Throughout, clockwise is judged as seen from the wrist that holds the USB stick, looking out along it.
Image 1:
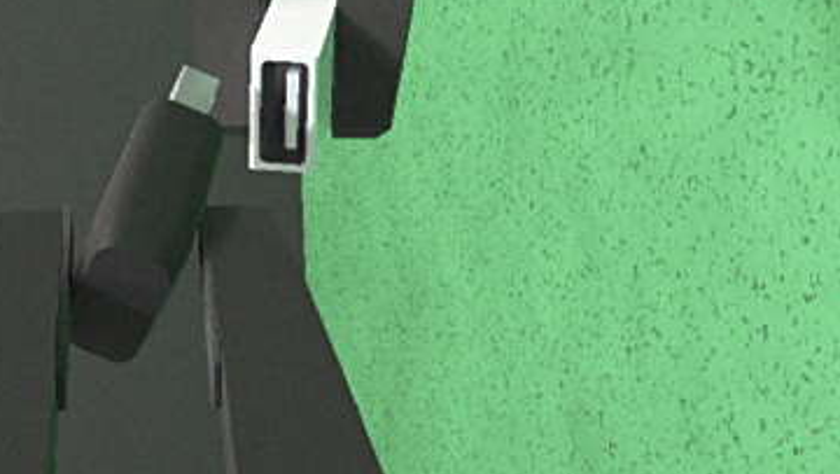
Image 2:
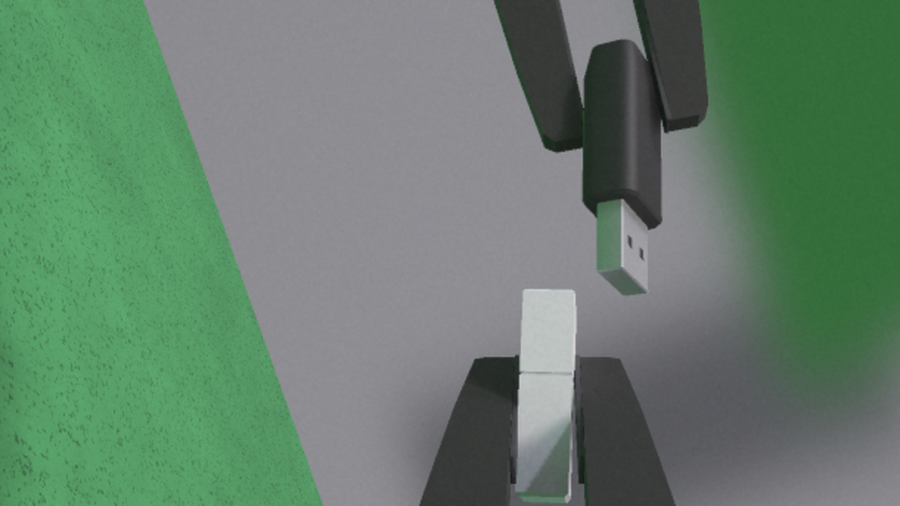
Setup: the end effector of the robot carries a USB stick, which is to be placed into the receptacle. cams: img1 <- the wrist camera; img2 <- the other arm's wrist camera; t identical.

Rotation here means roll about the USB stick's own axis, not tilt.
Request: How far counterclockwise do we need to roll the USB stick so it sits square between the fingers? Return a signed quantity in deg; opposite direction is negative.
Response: 22
